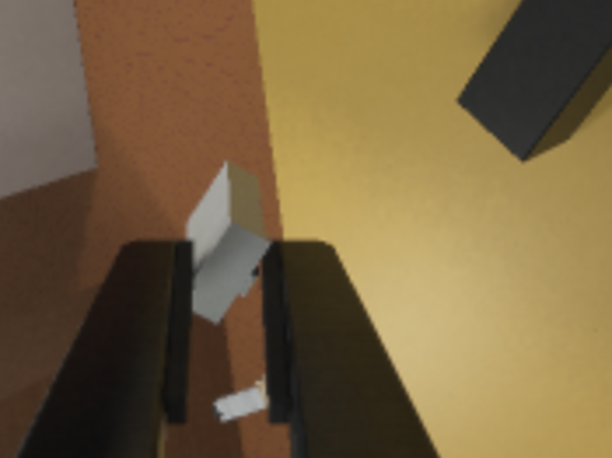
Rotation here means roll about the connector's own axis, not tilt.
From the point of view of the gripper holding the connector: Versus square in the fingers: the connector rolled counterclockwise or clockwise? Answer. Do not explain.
clockwise
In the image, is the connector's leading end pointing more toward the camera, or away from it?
away
